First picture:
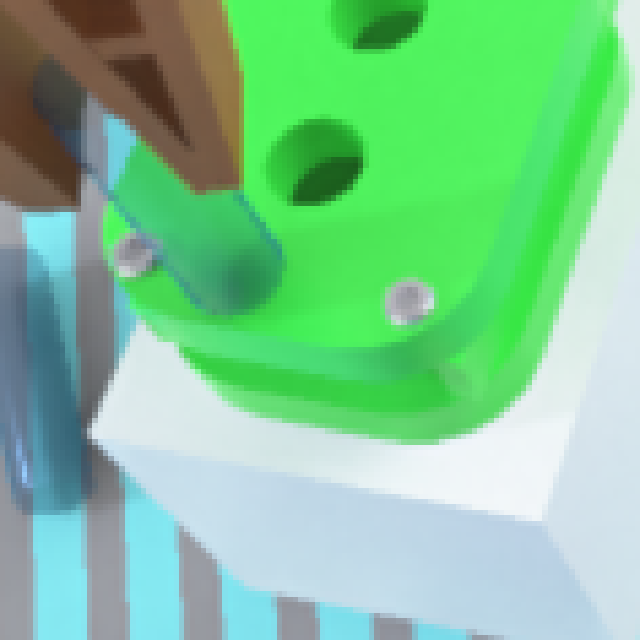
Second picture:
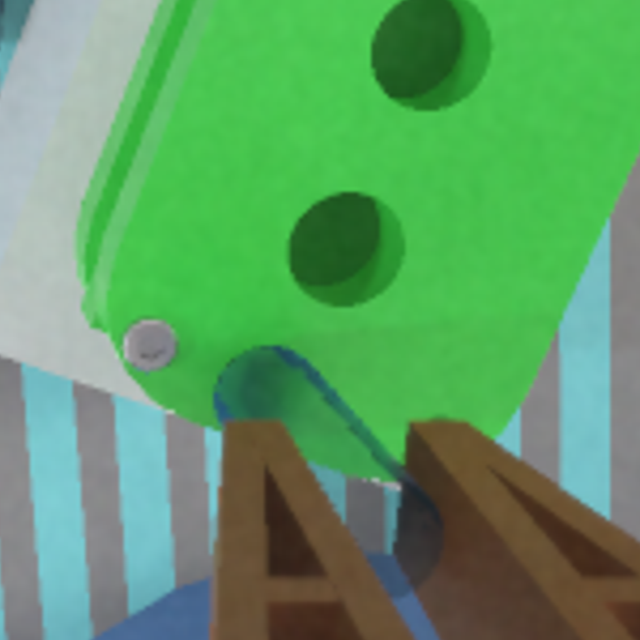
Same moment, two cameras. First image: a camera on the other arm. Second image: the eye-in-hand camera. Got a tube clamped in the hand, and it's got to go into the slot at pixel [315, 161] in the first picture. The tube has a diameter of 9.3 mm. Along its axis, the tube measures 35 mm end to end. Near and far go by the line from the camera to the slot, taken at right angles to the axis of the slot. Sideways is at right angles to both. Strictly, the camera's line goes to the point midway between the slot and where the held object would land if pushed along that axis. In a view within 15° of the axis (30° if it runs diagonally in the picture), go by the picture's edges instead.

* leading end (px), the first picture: [238, 275]
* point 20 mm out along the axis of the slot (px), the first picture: [245, 50]
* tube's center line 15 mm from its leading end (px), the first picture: [179, 198]
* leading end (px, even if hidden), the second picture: [265, 394]
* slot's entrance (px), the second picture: [346, 250]
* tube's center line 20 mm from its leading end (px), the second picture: [322, 470]
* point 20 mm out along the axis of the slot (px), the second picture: [415, 307]
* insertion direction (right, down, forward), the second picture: [0.00, -0.26, 0.97]
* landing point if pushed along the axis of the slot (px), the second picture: [261, 389]
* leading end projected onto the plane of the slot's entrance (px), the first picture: [243, 283]
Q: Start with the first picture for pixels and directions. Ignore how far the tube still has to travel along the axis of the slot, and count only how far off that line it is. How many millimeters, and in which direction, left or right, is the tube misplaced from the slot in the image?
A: 11.8 mm, left
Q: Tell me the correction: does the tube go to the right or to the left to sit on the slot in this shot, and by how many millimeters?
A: To the right, 11.8 millimeters
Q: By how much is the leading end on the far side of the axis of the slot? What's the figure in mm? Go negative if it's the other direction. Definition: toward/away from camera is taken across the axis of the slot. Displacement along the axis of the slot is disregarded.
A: -7.5
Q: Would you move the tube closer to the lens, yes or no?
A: No
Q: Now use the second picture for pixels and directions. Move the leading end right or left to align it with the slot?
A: right
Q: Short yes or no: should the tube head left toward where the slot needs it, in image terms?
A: No
